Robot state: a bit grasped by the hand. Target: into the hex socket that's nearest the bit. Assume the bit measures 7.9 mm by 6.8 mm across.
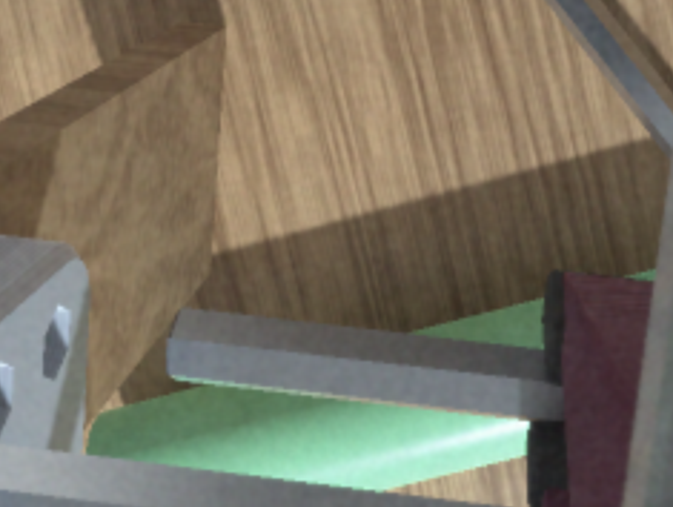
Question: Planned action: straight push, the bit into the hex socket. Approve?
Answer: No. Move the bit 1 mm down in the image and 3 mm towards the camera. Then slide it straight in.
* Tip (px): (174,343)
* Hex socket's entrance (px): (56,343)
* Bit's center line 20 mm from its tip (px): (368,365)
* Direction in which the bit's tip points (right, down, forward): [-0.99, -0.10, 0.05]
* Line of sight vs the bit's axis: 76°
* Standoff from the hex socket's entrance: 11 mm
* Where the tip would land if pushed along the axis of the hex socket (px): (67,330)
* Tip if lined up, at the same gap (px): (165,356)
